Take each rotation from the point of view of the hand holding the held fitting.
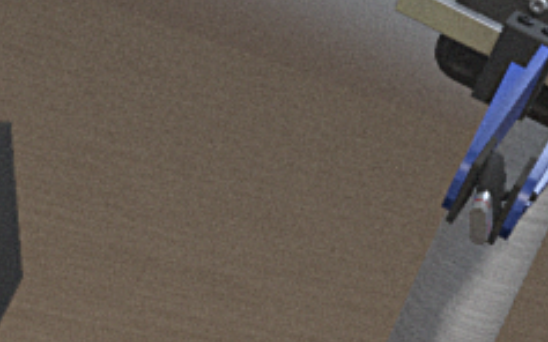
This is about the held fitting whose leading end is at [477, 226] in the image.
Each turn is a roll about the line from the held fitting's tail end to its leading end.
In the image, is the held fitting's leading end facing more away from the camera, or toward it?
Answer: Toward
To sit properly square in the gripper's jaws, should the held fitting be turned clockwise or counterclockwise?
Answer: Counterclockwise
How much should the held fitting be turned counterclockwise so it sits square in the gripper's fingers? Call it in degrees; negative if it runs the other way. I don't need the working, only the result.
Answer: 26
